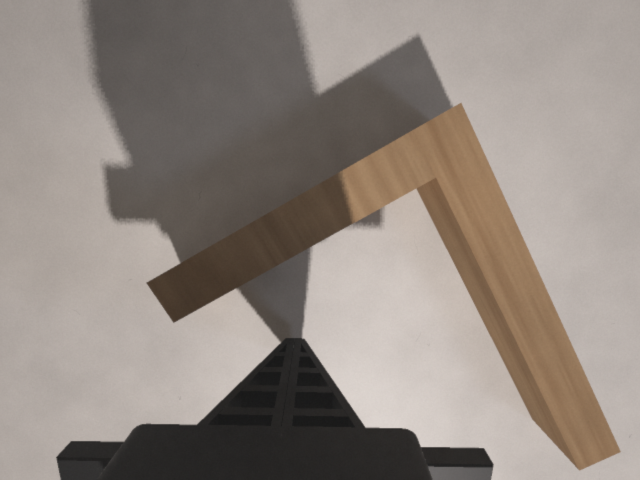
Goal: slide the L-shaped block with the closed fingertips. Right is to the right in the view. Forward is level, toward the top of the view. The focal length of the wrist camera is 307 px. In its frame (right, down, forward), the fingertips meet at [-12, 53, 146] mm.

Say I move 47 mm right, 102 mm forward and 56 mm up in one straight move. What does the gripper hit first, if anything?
Nothing
